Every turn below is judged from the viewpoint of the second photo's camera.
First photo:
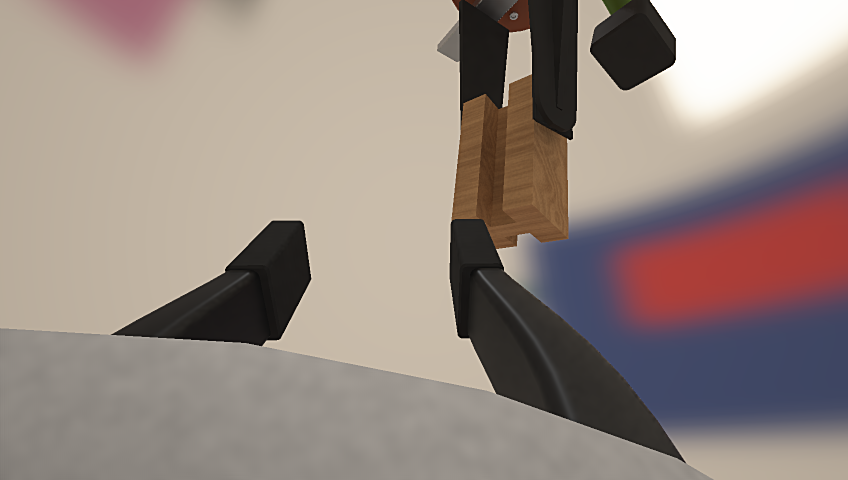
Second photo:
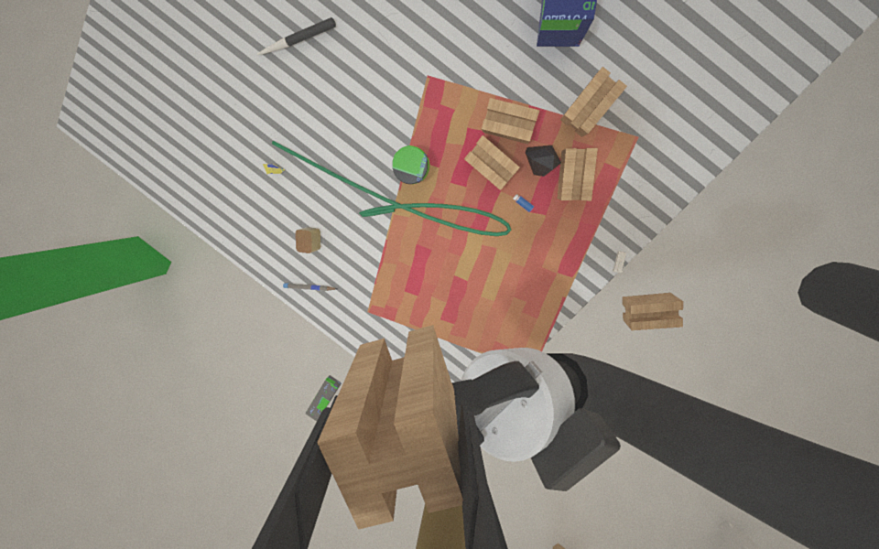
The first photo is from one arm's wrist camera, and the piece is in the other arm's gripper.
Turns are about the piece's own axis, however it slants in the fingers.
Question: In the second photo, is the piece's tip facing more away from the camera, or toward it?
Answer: Away

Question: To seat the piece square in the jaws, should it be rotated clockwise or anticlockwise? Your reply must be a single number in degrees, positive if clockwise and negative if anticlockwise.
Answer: +19
